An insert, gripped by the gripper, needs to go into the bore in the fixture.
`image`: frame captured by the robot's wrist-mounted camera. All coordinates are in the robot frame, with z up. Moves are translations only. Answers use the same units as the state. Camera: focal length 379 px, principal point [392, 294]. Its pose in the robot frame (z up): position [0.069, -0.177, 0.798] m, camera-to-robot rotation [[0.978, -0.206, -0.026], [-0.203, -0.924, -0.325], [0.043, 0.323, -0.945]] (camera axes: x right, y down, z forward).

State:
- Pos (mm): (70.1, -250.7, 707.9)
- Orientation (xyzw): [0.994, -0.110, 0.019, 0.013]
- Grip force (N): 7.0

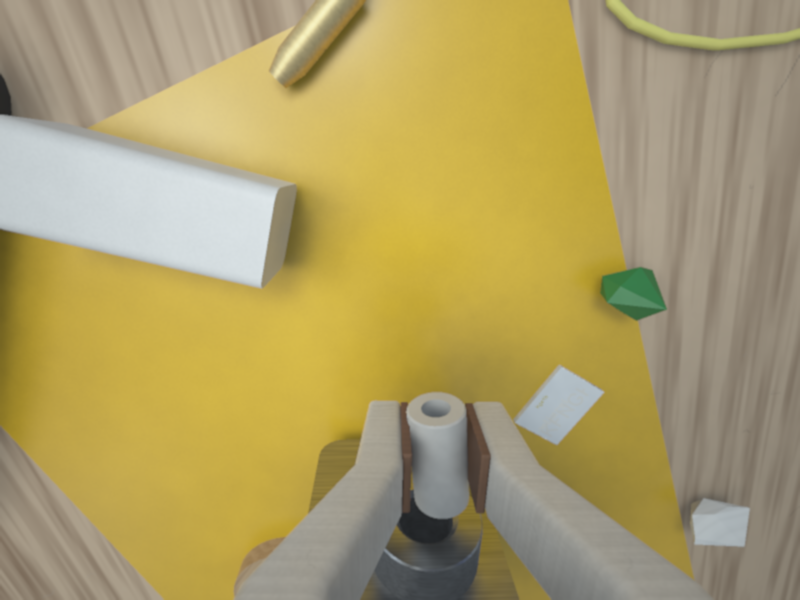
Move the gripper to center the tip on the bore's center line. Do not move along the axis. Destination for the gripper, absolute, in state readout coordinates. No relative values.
(66.4, -249.8, 706.6)
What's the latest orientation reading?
[0.994, -0.110, 0.019, 0.013]
